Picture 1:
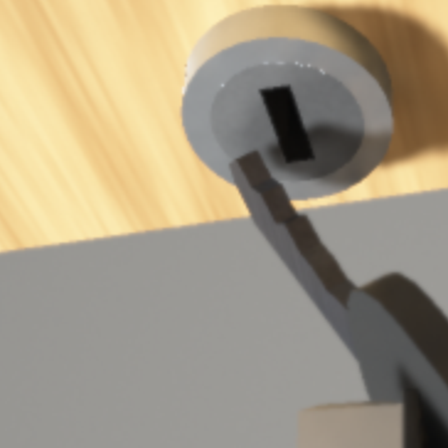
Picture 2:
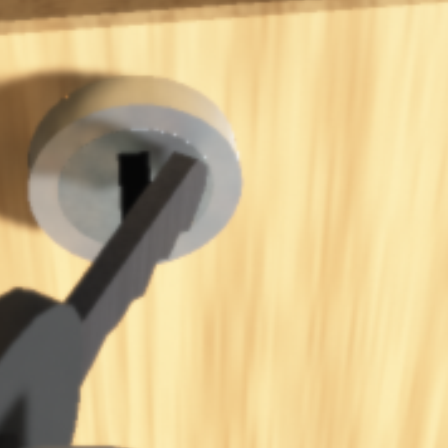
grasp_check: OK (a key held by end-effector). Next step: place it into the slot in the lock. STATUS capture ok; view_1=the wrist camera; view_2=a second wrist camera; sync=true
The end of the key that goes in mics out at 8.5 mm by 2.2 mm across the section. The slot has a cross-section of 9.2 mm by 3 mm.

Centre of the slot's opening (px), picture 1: (288, 125)
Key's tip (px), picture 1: (242, 169)
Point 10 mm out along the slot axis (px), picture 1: (284, 201)
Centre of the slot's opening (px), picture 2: (135, 190)
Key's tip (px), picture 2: (195, 172)
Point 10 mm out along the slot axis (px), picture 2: (143, 265)
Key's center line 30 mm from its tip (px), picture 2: (32, 406)
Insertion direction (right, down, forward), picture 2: [0.01, -0.59, 0.81]
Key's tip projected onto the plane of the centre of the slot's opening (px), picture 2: (193, 161)
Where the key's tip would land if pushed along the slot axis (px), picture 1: (243, 157)
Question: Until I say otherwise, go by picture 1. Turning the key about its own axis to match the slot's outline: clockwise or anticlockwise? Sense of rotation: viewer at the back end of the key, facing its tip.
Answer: Anticlockwise
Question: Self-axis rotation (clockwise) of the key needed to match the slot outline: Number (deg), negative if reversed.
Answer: -5
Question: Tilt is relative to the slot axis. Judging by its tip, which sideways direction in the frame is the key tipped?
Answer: Left
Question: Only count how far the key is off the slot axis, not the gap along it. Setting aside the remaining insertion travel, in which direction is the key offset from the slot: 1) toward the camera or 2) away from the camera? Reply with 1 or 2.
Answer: 2
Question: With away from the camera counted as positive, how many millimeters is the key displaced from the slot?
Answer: 5 mm
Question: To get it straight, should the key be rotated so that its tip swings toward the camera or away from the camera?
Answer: Toward the camera
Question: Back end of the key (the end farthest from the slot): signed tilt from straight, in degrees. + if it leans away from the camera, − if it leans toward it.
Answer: -9°
